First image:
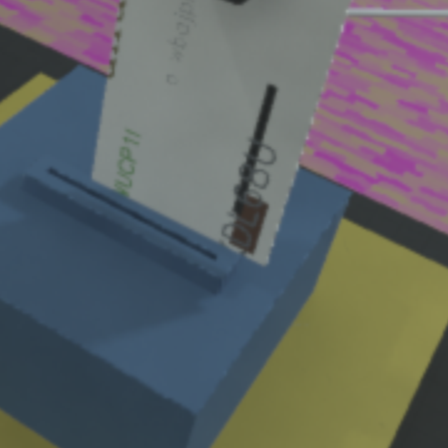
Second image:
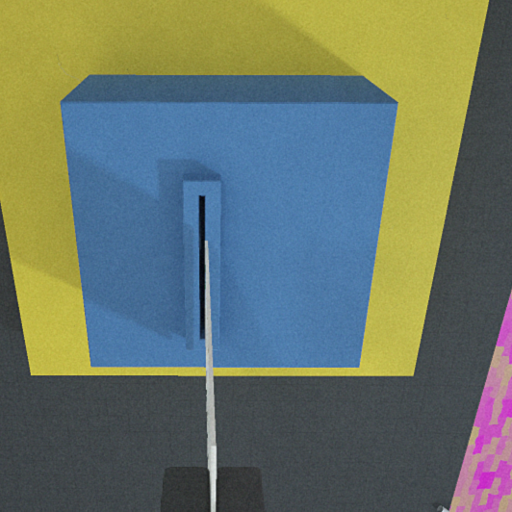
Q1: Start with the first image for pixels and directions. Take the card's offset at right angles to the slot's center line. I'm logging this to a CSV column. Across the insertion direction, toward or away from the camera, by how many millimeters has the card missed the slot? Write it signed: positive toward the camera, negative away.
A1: 3.5

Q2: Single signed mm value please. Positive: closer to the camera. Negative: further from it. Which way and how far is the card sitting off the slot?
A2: 3.5

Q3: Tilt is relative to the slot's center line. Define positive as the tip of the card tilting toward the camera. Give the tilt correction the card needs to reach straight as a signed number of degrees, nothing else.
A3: -2

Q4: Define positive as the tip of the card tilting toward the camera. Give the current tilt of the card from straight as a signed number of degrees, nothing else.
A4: 2

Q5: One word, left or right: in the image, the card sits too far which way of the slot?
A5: right
